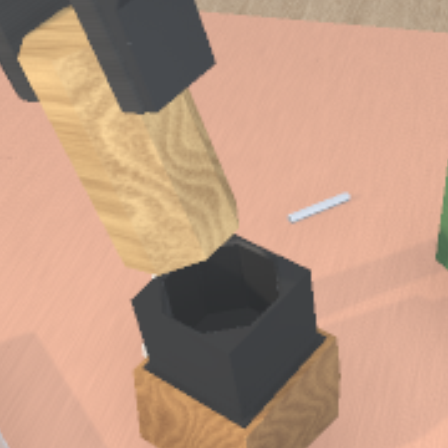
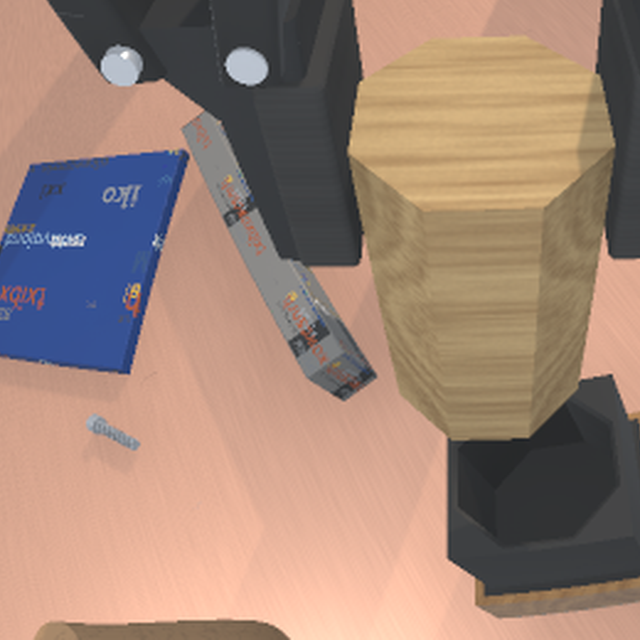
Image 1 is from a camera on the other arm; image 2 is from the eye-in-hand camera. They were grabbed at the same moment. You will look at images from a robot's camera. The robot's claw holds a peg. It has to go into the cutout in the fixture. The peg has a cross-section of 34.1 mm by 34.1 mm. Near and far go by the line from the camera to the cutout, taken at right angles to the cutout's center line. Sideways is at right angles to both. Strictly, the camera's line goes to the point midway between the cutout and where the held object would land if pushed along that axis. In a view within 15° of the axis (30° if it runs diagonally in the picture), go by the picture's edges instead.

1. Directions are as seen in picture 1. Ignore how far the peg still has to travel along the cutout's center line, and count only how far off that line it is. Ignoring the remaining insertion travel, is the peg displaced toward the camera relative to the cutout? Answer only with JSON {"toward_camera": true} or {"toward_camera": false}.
{"toward_camera": true}
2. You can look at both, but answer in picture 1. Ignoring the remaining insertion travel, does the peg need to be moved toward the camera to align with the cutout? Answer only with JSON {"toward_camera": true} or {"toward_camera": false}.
{"toward_camera": false}
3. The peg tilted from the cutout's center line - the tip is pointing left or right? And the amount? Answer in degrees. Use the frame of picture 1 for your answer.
right, 10°
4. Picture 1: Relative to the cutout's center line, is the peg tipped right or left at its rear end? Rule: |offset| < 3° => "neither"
left
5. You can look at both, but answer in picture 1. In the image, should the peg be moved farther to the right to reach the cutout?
Yes
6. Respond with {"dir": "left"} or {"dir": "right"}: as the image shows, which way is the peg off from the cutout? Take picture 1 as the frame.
{"dir": "left"}
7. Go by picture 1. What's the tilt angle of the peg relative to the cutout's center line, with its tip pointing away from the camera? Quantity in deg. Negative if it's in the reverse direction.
-12
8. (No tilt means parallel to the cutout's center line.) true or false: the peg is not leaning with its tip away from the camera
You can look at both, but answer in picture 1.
true
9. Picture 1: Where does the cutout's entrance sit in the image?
(220, 284)
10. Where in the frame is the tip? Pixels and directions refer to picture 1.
(181, 233)
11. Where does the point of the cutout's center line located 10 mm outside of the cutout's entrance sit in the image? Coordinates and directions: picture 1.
(215, 262)
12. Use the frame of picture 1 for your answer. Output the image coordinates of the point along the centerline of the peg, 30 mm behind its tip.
(139, 145)
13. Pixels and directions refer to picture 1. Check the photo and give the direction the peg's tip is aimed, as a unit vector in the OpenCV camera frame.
[0.36, 0.75, 0.56]
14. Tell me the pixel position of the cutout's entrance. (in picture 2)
(533, 466)
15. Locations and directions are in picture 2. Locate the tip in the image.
(487, 361)
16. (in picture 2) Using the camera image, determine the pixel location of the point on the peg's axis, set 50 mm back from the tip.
(482, 193)
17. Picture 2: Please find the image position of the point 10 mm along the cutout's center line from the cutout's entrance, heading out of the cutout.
(521, 450)
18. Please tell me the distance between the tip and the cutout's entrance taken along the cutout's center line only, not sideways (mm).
31.7 mm
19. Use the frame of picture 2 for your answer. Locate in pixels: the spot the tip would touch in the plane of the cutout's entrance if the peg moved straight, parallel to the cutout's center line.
(527, 423)
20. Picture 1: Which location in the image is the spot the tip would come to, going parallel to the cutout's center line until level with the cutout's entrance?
(198, 307)
